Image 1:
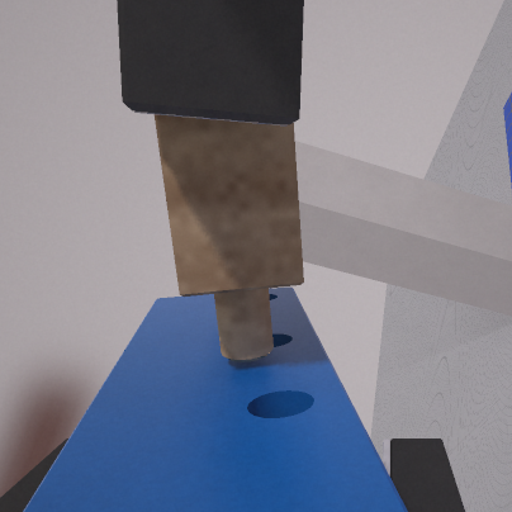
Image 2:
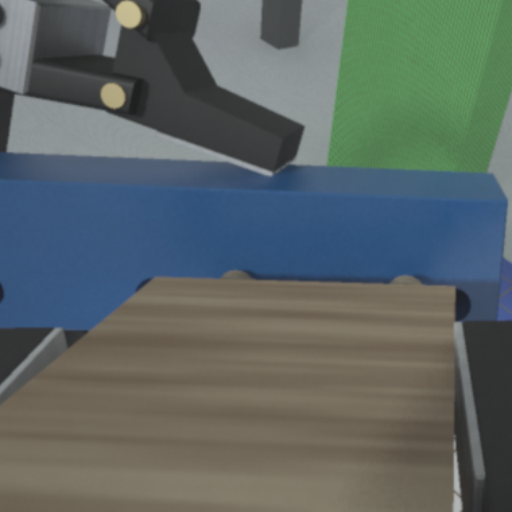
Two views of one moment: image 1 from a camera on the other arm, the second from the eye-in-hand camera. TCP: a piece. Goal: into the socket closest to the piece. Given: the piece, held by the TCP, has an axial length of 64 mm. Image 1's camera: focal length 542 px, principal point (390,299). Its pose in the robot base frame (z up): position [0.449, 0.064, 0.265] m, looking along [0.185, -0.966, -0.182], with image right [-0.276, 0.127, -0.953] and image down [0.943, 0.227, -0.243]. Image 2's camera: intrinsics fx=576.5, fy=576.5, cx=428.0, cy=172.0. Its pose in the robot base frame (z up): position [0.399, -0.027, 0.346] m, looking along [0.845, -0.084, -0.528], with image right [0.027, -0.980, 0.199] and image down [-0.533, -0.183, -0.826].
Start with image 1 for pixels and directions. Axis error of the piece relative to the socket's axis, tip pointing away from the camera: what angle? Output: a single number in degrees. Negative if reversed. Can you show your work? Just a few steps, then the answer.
If it were straight, the piece would be seen about 76° from end-on
It's seen about 71° from end-on
Its tail end leans 76 - 71 = 5° closer to the camera, so its tip points farther from the camera
Answer: +5
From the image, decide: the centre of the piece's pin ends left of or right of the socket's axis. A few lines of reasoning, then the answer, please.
Tip at (241,317), socket at (263,316)
Gap along the axis ≈ 2.4 mm
Pushed straight in, it lands at (242,331)
Its miss has a component of 22.2 px left
Scale that way ≈ 6.19 px/mm
Offset = 22.2 / 6.19 = 3.6 mm
Answer: left
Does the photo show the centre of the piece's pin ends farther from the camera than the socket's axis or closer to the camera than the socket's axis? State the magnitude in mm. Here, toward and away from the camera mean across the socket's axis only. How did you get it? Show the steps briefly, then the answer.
Image 1: tip at (241,317), socket at (263,316)
Image 2: tip at (321,289), socket at (370,303)
Let g be the gap along the axis, d the offset away from image 1's camera, and s the offset to the right in image 1
s ≈ -3.6 mm
In image 1 it looks 0.2 mm out along the axis: 0.97 g + 0.25 d = 0.2
In image 2 it looks -8.8 mm across the axis (right is positive): 1.0 d + 0.08 s = -8.8
Solving: g = 2.4 mm, d = -8.5 mm
Answer: closer, 8.5 mm
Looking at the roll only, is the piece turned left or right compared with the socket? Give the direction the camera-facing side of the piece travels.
right
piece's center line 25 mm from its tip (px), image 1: (223,152)
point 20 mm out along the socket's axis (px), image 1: (252,200)
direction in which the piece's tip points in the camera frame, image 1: [0.01, 0.95, 0.31]
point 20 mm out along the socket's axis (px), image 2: (362,366)
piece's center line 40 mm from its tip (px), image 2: (238,449)
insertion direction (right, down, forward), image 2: [-0.04, -0.25, 0.97]
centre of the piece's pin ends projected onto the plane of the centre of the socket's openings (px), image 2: (323,283)
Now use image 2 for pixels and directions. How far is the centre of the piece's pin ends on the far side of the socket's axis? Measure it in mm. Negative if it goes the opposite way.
-2.1
